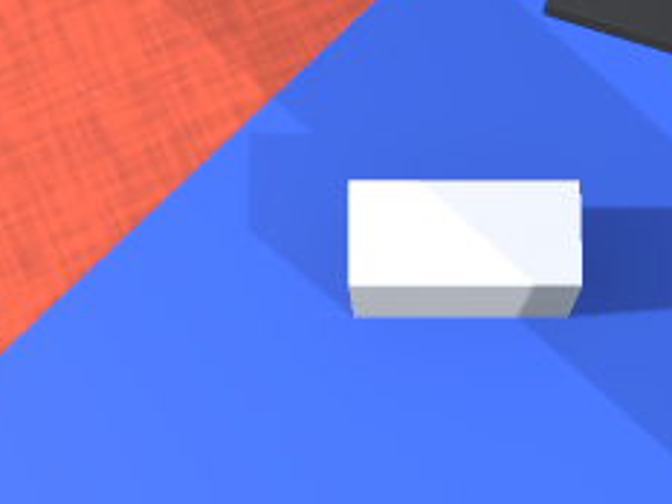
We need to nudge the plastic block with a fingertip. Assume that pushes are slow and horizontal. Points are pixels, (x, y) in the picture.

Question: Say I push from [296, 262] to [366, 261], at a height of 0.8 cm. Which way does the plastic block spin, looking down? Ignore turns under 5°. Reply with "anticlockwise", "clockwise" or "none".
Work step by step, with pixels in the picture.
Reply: In the picture, it goes mostly right.
The center of mass is at [462, 251]. Projected to the push's height, it's at [461, 263].
The push's line passes through the center of mass.
Pushing right, through the center of mass, slides it with almost no turn.
Answer: none
